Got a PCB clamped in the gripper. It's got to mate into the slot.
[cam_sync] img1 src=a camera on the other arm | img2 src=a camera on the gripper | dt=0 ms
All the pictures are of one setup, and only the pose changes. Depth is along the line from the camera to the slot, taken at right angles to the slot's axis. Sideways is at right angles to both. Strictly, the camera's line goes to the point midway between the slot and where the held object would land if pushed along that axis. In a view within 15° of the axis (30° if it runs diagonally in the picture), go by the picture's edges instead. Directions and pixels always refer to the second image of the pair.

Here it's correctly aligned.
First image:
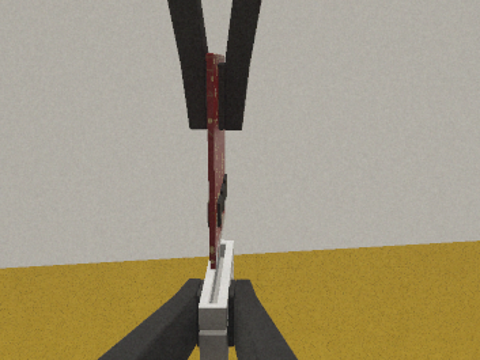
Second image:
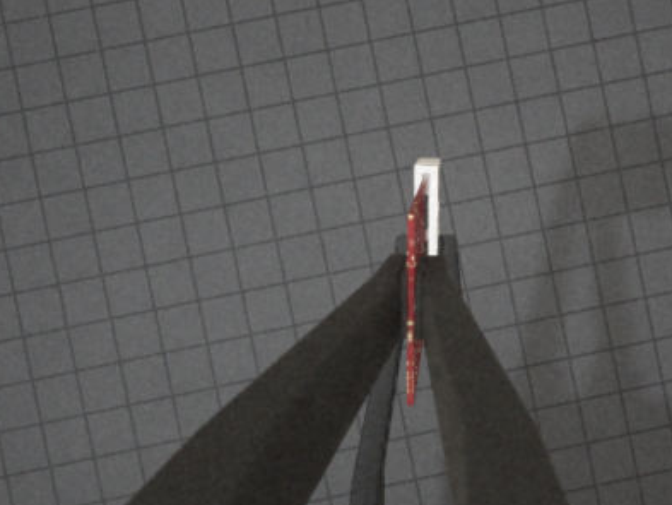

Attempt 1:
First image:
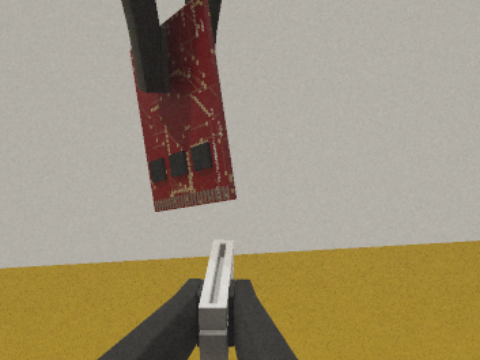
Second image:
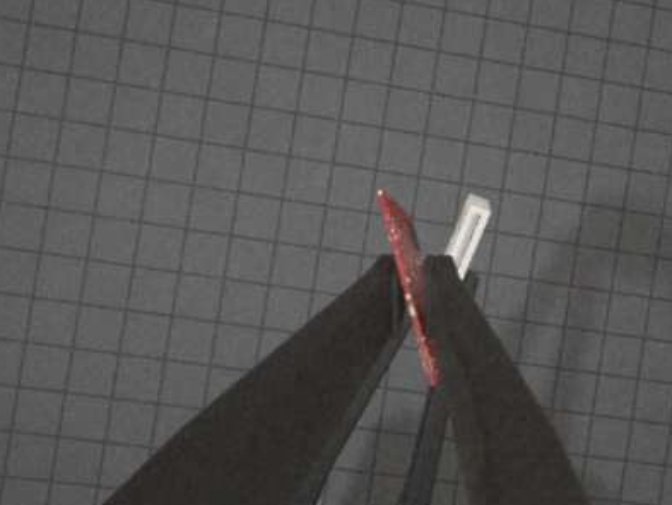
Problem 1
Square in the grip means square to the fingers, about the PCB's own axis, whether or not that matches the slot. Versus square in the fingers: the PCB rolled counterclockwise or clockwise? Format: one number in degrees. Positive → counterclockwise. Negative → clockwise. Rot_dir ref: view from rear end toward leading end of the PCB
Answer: 17
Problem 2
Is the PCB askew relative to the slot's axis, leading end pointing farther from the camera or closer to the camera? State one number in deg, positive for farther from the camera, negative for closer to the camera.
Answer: 18
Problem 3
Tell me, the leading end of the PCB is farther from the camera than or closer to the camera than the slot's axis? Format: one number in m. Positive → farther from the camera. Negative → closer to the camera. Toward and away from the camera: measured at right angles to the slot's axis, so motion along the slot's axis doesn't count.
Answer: -0.0021
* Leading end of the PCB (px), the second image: x=427, y=286
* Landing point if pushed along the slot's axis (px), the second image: x=430, y=267

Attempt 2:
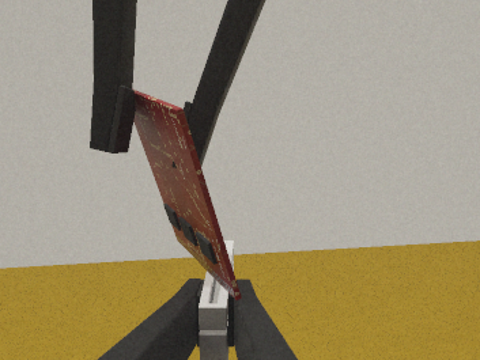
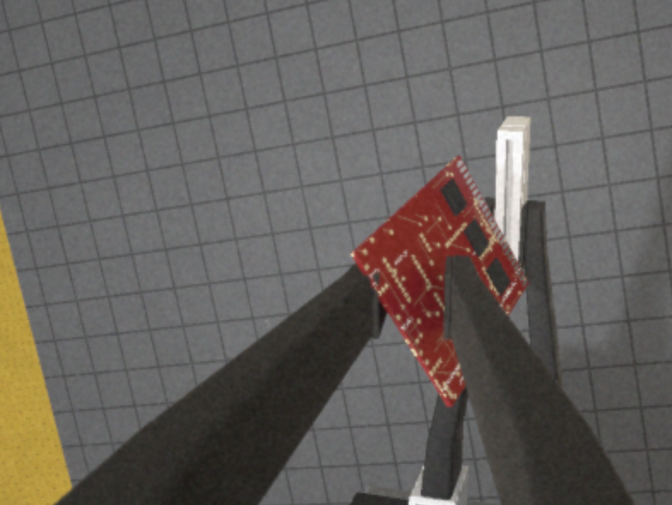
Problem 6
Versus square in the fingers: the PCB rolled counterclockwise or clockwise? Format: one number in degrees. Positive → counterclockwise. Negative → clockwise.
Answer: 33
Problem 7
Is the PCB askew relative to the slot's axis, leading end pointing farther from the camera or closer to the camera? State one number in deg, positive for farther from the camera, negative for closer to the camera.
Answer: -15
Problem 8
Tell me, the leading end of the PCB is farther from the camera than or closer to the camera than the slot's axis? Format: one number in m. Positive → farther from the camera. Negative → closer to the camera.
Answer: 0.0031
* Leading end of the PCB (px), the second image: x=493, y=221
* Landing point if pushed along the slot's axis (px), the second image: x=494, y=219
